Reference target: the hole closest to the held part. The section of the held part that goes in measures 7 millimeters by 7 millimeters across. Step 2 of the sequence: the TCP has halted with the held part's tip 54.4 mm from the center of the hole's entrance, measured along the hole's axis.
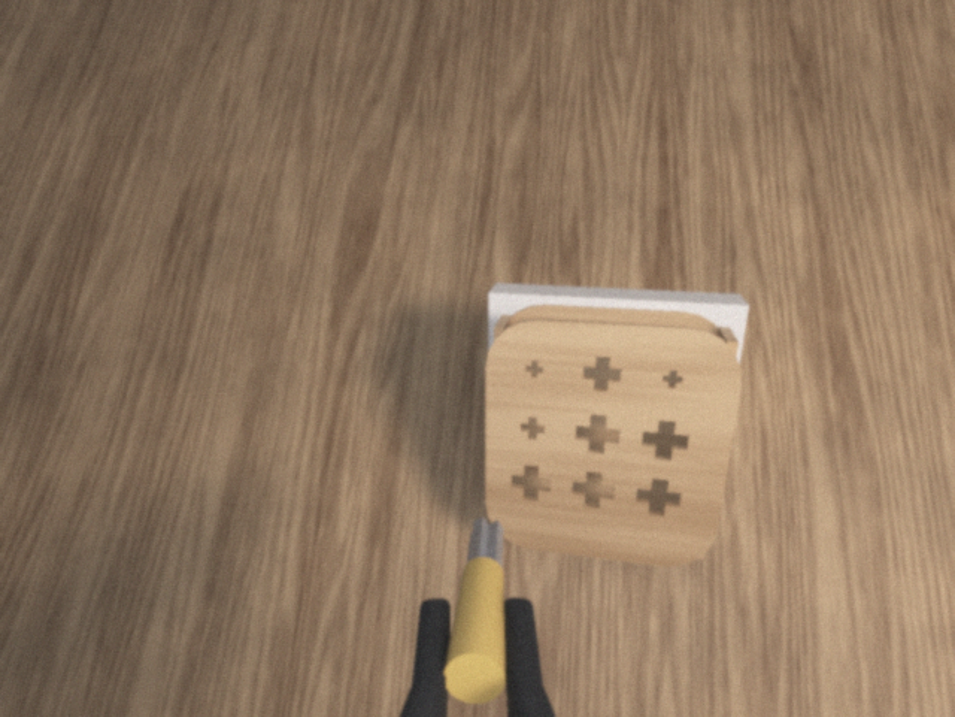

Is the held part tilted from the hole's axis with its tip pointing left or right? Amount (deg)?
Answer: Left, 7°
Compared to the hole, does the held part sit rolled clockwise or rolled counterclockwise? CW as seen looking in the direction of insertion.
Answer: Counterclockwise
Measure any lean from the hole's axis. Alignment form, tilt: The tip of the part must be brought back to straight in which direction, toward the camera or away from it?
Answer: The tip must be brought back 7° toward the camera.
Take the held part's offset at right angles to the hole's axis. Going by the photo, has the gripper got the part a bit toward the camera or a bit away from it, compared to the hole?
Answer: A bit toward the camera, 1.7 mm.
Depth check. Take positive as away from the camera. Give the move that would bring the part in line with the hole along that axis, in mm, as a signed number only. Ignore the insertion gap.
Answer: +1.7
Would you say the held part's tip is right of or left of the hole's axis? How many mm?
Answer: Left, 3.7 mm
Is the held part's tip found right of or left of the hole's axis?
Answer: Left
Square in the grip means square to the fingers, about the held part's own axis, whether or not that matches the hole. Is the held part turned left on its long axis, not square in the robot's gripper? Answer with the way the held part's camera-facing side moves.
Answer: Yes
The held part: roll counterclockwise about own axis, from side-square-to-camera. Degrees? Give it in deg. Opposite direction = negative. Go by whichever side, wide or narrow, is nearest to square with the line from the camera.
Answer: 35
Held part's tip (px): (486, 530)
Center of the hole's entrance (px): (532, 428)
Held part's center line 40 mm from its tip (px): (474, 675)
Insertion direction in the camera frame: [0.21, -0.35, 0.91]
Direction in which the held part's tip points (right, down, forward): [0.06, -0.27, 0.96]
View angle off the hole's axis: 28°
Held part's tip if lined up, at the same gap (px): (501, 542)
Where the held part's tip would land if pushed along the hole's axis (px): (522, 419)
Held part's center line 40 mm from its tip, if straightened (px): (436, 688)
